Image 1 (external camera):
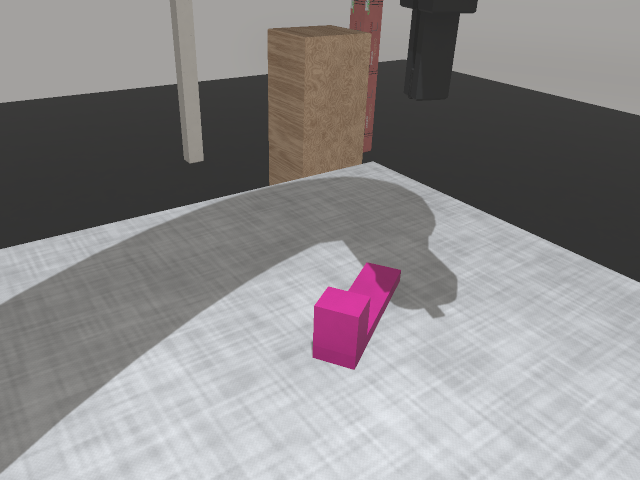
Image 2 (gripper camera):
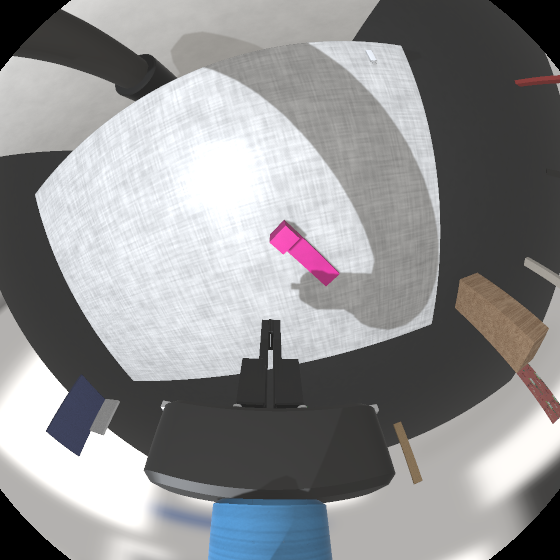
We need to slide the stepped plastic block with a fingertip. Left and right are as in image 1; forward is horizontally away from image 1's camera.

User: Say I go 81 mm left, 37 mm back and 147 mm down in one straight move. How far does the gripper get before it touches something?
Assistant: All the way
